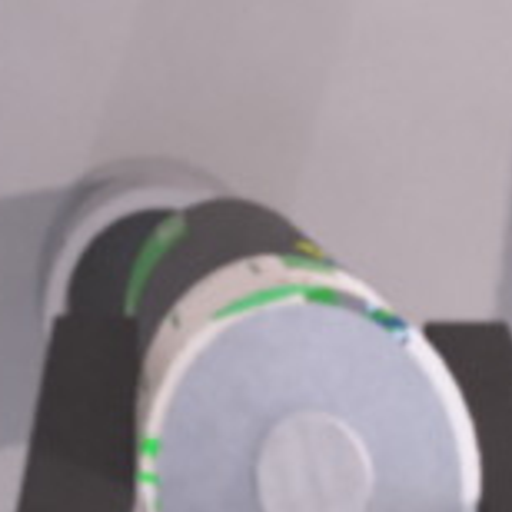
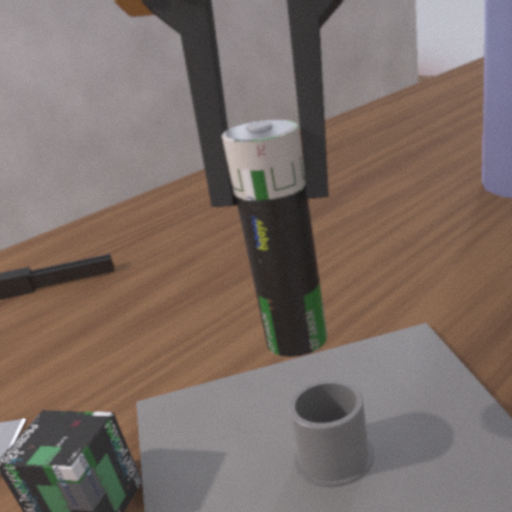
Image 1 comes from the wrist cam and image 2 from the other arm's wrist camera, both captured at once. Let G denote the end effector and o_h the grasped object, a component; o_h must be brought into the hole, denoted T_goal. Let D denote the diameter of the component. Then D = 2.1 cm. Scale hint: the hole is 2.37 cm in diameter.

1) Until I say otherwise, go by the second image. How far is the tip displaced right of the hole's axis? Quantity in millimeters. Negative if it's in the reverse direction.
-6.4
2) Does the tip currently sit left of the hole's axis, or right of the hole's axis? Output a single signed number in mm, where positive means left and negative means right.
6.4
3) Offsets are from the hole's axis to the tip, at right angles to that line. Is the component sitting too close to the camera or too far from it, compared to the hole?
Too close
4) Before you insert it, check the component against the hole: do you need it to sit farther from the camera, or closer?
Farther
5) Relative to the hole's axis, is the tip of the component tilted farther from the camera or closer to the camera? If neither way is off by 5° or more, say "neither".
neither
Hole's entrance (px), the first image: (160, 316)
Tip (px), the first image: (229, 310)
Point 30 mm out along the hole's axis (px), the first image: (169, 359)
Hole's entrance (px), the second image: (325, 402)
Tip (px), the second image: (297, 340)
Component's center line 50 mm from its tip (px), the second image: (272, 199)
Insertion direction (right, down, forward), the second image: [0.10, 0.82, 0.57]
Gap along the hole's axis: 32.3 mm
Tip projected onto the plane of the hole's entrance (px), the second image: (310, 412)
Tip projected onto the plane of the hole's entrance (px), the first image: (210, 272)
